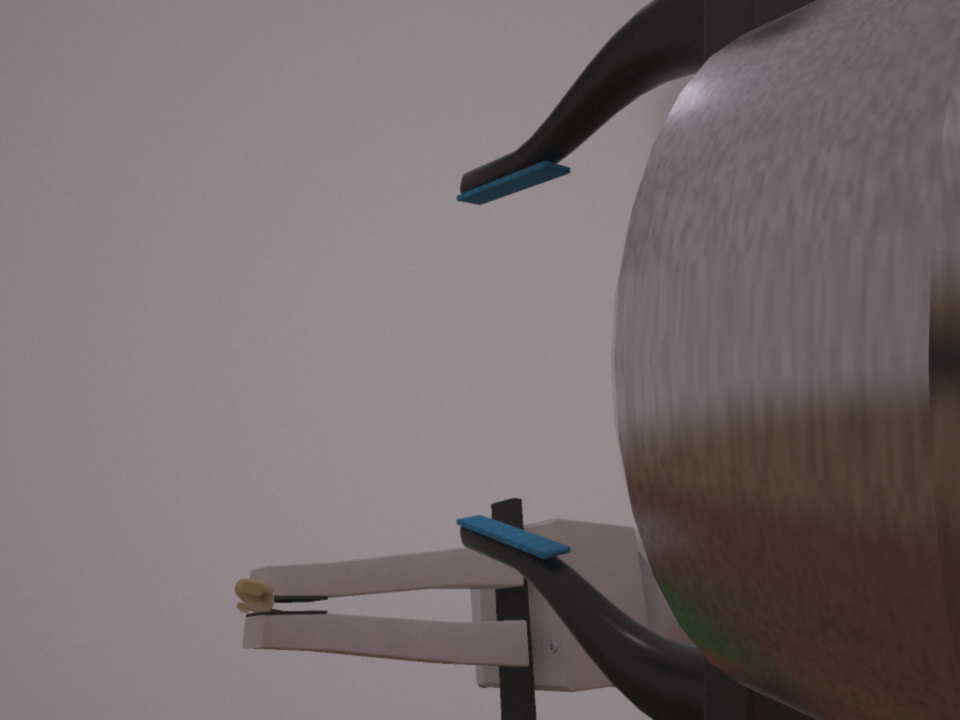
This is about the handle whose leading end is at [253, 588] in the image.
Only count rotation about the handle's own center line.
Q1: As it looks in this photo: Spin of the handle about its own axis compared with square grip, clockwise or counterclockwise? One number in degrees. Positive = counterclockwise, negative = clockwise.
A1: -12

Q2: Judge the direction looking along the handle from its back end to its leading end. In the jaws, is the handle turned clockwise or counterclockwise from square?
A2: counterclockwise

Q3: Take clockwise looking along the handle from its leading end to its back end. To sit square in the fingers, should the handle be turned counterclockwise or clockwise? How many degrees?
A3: counterclockwise, 12°

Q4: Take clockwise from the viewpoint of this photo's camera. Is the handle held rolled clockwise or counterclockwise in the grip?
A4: clockwise
